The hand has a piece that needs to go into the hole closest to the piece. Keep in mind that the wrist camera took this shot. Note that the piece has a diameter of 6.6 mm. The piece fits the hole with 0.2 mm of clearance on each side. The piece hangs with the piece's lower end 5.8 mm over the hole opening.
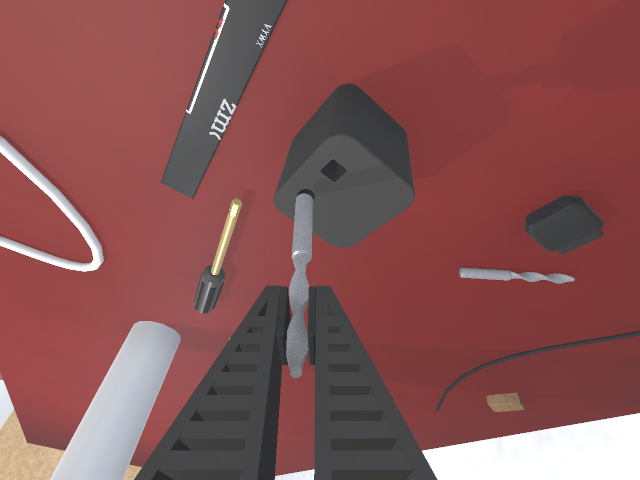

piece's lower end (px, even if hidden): [304, 199]
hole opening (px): [306, 196]
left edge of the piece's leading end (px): [297, 198]
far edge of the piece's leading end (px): [303, 204]
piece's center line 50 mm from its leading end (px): [299, 307]
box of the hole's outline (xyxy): [297, 189, 314, 203]
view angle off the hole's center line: 40°
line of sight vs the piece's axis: 38°
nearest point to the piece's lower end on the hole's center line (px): [304, 205]
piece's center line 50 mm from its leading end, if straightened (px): [280, 308]

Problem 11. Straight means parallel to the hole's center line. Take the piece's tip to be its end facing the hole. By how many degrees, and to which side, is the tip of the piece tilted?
6° to the left

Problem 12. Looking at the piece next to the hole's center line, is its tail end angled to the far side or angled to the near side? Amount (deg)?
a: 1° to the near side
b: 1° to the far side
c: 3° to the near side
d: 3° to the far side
c

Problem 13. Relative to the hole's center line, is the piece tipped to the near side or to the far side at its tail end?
near side

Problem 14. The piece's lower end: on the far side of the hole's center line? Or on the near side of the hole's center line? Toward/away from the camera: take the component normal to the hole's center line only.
near side
